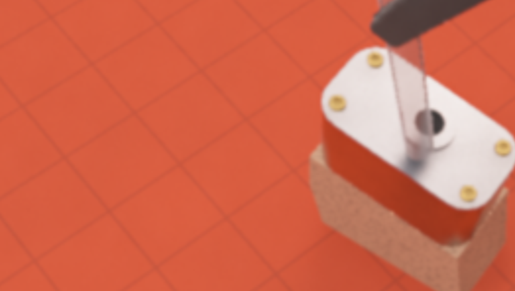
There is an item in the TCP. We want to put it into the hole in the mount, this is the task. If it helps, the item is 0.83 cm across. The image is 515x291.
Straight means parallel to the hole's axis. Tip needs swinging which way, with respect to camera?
Away from the camera.
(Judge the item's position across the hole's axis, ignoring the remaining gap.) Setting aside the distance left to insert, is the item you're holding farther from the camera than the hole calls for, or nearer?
Nearer
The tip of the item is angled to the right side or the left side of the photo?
It is angled to the right side.
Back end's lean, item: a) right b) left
b
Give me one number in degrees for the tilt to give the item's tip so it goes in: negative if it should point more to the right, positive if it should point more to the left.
+10°
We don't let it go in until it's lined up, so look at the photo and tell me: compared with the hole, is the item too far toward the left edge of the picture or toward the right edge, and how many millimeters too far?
Toward the left edge, 1.2 mm
